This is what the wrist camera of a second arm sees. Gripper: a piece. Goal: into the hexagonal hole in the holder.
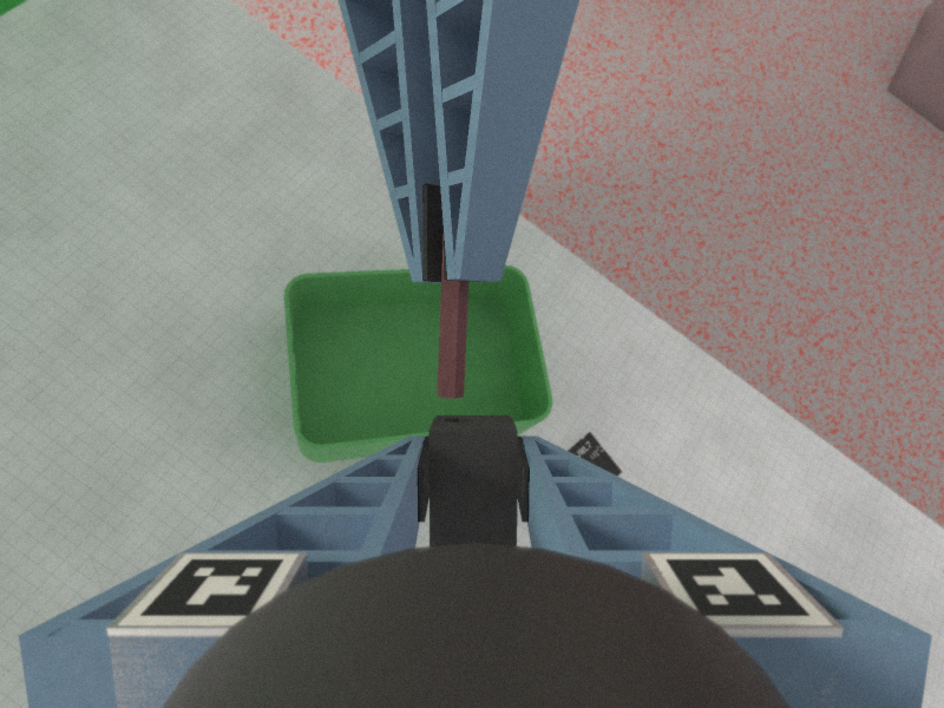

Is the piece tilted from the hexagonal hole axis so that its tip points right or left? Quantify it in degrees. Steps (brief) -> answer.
Tip at (450, 396)
30 mm back along its center line: (455, 283)
If it were straight, that would be at (450, 283)
The difference has a component of 5.0 px right
At about 3.8 px/mm, that's 5.0 / 3.8 = 1.3 mm
Its tail end leans asin(1.3 / 30) = 2° that way, so its tip points left
Final answer: 2 degrees left

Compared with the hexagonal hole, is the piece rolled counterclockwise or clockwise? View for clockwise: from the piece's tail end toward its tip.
Counterclockwise

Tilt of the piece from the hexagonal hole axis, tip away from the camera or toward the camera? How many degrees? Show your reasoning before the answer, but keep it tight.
If it were straight, the piece would be seen about 82° from end-on
It's seen about 81° from end-on
Its tail end leans 82 - 81 = 1° toward the camera, so its tip points away from the camera
Final answer: 1 degree away

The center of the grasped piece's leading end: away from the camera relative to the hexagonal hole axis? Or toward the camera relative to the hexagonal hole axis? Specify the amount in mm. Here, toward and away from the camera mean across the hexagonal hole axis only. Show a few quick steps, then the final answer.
Tip at (450, 396), hexagonal hole at (458, 419)
Gap along the axis ≈ 7.6 mm
Pushed straight in, it lands at (450, 424)
Its miss has a component of 4.9 px toward the camera
Scale that way ≈ 0.67 px/mm
Offset = 4.9 / 0.67 = 7.3 mm
Final answer: 7.3 mm toward

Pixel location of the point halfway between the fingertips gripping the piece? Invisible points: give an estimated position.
(455, 281)

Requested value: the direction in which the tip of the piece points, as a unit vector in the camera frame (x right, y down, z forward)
[-0.04, 1.00, 0.08]

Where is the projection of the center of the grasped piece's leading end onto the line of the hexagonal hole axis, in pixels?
(458, 392)
